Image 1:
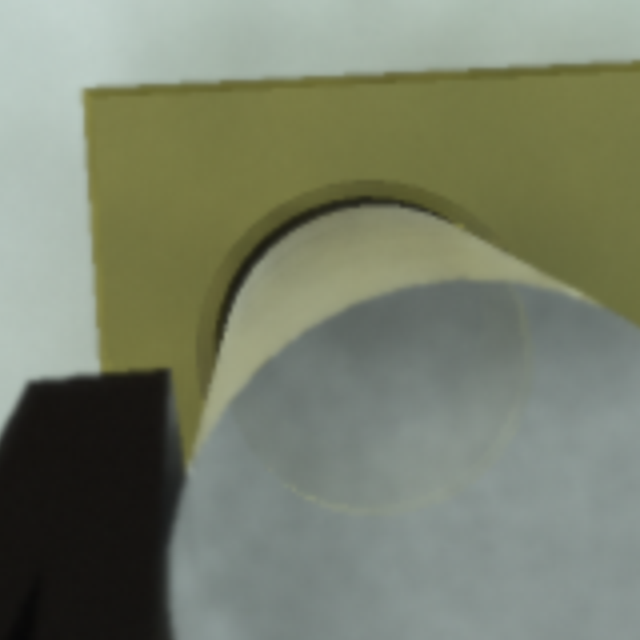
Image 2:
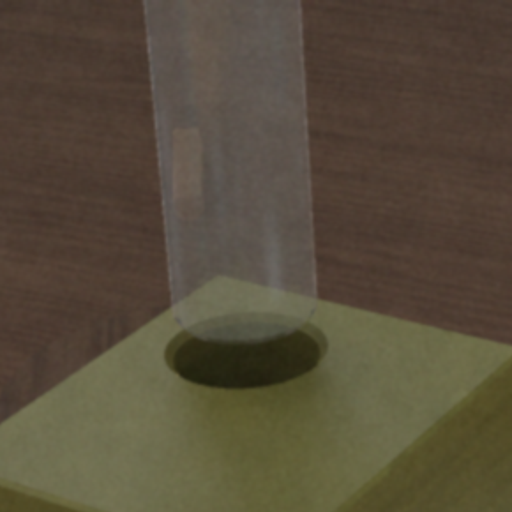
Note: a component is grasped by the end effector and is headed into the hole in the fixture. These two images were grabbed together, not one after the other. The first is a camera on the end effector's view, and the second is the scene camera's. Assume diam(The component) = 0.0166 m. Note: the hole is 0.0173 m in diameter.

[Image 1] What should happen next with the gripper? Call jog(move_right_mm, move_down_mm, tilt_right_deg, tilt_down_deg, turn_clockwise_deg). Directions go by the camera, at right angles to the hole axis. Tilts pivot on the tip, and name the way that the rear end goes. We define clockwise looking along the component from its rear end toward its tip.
jog(-0.3, 0.0, 0, 0, 0)
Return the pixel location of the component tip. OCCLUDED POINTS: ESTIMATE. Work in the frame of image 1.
[378, 359]
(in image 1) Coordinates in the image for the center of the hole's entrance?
[369, 353]
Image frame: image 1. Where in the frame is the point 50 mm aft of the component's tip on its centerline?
[425, 469]
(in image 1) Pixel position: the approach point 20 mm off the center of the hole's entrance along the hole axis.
[382, 385]
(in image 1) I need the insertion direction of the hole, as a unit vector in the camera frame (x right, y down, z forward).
[-0.07, -0.09, 0.99]
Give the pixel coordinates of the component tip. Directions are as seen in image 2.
[245, 314]
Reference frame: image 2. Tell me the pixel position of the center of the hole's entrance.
[246, 349]
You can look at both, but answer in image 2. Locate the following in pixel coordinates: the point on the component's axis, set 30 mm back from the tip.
[227, 66]
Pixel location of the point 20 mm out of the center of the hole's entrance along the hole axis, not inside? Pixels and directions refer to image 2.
[234, 190]
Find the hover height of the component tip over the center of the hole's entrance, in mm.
5 mm
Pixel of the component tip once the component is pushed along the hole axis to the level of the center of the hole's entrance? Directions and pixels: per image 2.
[248, 349]
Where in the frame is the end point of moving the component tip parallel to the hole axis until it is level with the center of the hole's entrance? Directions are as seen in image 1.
[375, 353]
